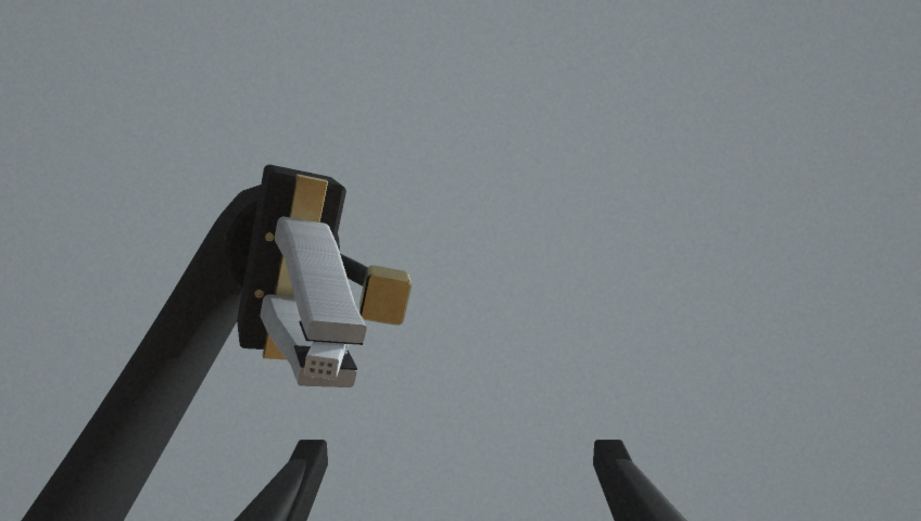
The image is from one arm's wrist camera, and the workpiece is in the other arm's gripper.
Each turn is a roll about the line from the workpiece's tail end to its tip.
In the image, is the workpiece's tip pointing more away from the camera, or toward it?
Toward
